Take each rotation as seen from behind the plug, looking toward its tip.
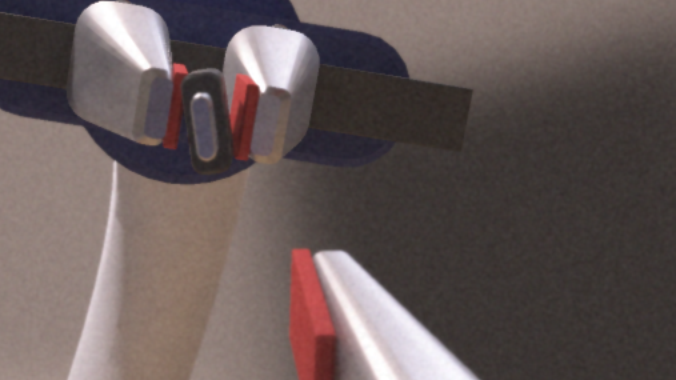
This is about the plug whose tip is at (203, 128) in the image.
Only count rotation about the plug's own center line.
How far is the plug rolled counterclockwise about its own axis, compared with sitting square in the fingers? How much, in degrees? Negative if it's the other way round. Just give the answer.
-17
